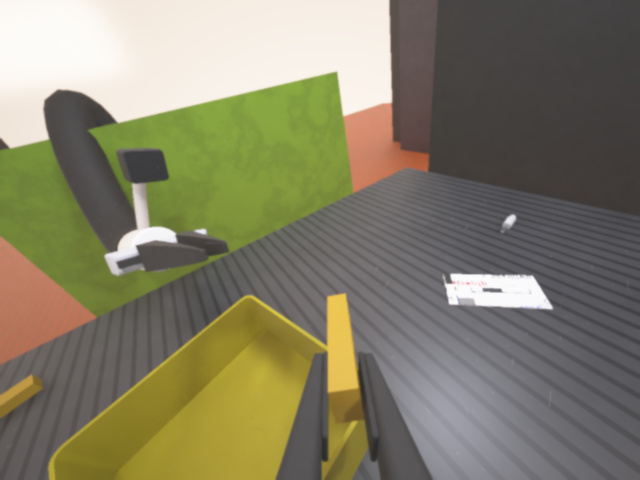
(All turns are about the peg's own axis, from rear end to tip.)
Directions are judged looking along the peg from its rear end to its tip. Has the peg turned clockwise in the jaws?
no

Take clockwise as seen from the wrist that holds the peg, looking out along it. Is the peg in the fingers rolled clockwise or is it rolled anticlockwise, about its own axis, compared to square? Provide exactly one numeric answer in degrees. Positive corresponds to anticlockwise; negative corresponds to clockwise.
+11

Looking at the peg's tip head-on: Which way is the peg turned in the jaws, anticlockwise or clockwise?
clockwise

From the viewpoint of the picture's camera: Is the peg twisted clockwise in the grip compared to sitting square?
no

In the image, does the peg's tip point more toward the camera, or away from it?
away
